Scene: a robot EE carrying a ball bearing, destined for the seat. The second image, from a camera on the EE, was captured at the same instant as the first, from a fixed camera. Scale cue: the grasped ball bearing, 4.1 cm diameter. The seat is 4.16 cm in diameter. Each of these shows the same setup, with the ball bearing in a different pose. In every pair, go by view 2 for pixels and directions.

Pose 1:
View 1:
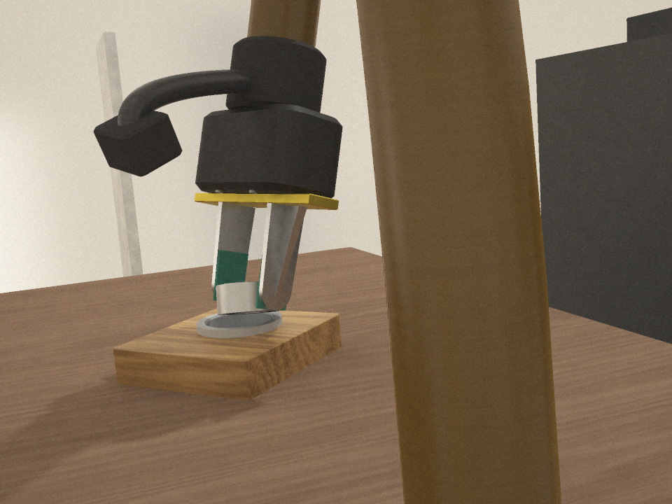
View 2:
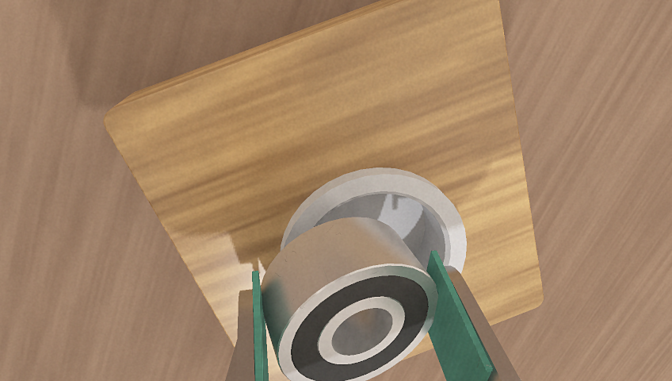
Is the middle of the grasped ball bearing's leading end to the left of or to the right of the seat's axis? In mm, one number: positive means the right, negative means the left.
-12.0
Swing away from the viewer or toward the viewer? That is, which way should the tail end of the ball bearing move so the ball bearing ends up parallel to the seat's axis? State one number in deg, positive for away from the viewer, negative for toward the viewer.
-13.3
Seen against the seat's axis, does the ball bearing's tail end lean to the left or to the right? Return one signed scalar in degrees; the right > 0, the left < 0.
+7.2

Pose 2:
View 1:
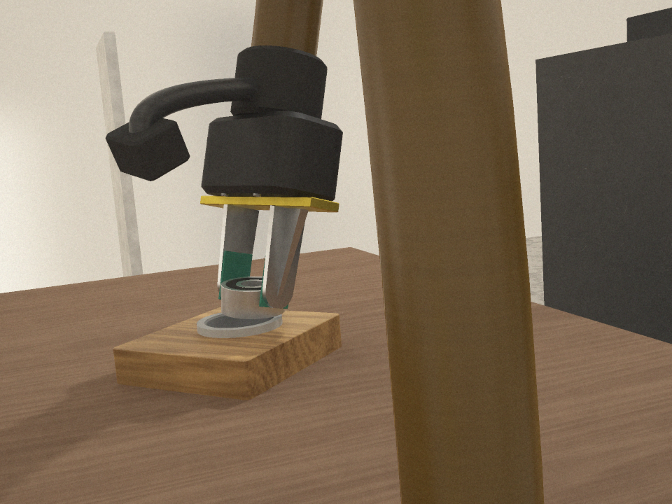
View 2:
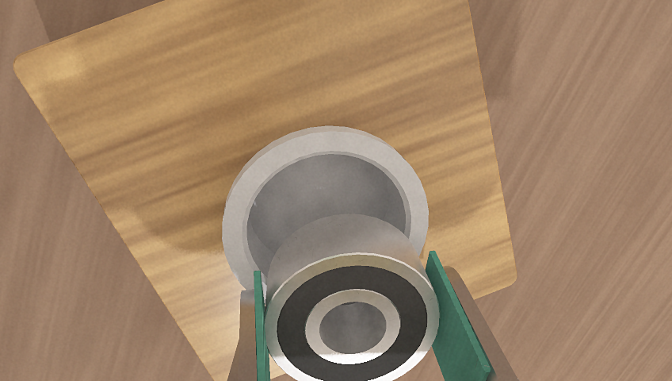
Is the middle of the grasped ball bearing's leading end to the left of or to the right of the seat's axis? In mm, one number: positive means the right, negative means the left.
0.0
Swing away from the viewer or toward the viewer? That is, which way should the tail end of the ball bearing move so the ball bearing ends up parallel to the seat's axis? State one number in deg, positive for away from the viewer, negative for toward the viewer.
-0.5
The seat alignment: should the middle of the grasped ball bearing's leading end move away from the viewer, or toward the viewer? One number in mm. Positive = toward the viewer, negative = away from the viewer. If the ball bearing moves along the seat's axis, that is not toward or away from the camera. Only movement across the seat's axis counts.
+14.6
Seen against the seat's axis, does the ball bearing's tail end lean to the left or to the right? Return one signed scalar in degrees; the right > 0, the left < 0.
-5.3

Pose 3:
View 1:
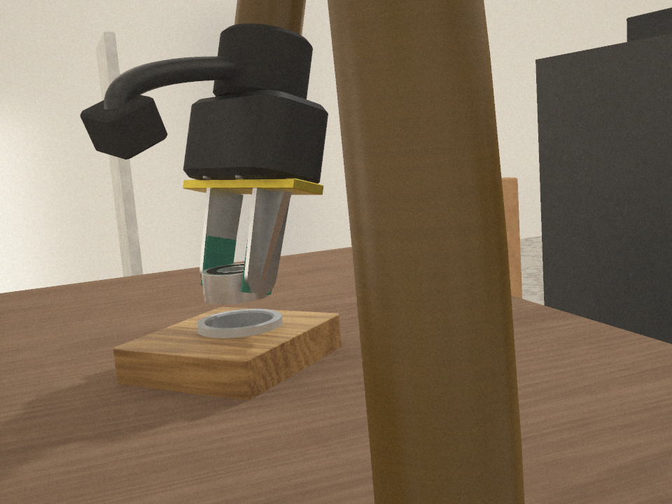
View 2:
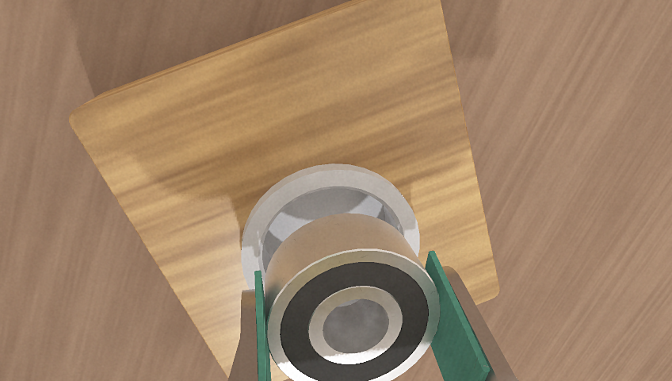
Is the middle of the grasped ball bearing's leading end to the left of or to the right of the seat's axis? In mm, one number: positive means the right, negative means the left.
0.0
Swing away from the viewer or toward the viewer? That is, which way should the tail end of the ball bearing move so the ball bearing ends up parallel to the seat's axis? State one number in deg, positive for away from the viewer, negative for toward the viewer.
0.0
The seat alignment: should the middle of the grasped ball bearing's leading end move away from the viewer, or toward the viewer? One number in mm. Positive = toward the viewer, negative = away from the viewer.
0.0
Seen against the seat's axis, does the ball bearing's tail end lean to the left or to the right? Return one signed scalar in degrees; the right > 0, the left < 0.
0.0

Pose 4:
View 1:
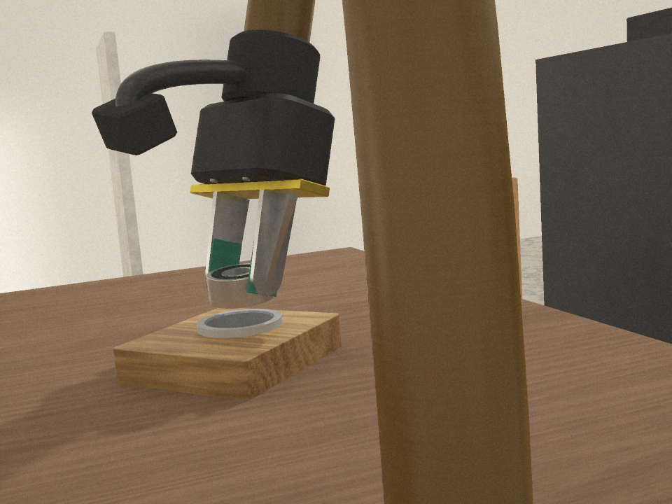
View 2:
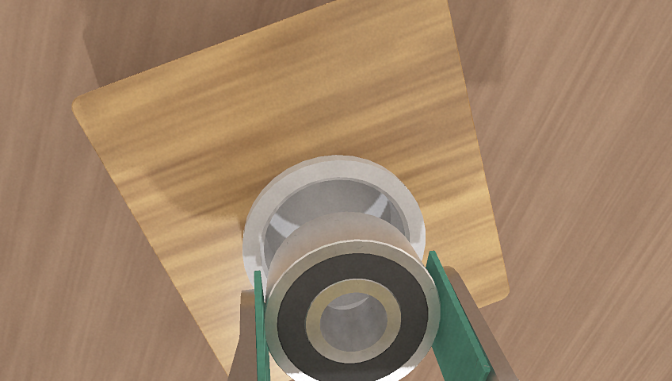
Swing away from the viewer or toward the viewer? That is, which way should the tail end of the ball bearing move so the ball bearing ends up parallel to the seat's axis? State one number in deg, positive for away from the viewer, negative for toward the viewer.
+4.1
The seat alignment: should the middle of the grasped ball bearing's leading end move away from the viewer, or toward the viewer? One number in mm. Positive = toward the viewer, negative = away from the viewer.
+3.9
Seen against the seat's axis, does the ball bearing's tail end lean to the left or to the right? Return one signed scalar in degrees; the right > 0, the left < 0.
-1.6

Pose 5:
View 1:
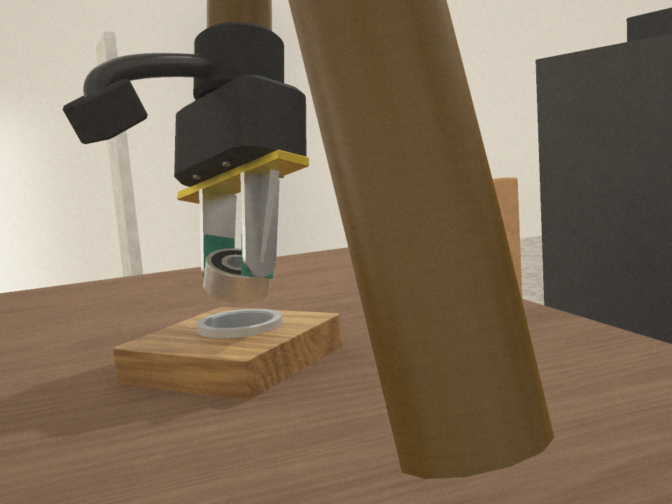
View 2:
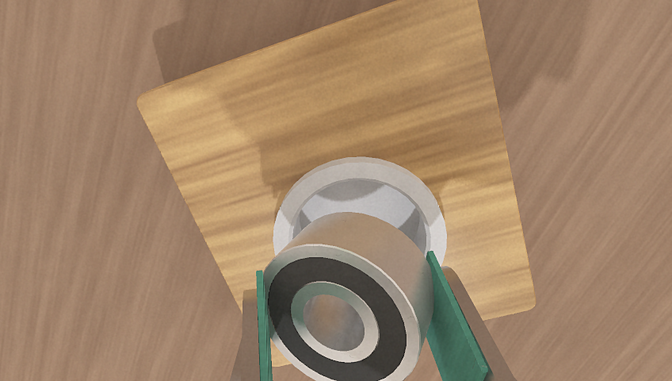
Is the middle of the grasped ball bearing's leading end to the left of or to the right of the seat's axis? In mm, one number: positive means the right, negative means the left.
0.0
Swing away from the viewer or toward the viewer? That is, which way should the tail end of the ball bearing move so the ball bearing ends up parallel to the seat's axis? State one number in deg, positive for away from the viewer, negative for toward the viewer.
+0.5
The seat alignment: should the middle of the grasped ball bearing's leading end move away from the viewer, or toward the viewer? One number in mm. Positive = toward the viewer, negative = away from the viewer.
0.0
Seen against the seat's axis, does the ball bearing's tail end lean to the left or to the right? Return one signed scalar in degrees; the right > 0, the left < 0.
-20.0
